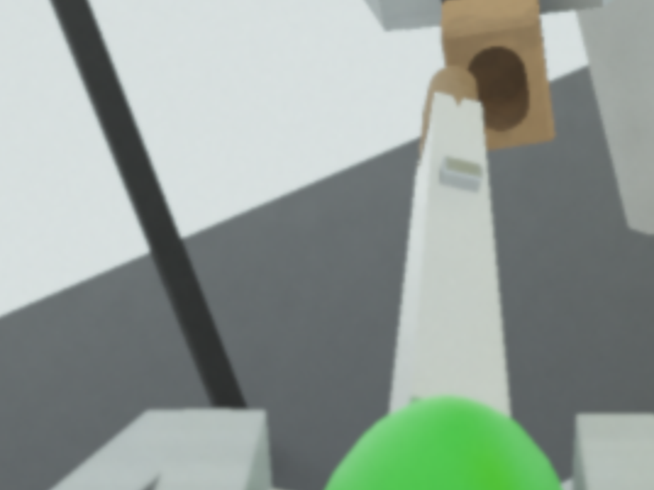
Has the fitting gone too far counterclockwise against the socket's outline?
No
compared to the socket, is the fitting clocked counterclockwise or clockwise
clockwise
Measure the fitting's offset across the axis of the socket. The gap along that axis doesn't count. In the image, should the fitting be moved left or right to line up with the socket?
Right
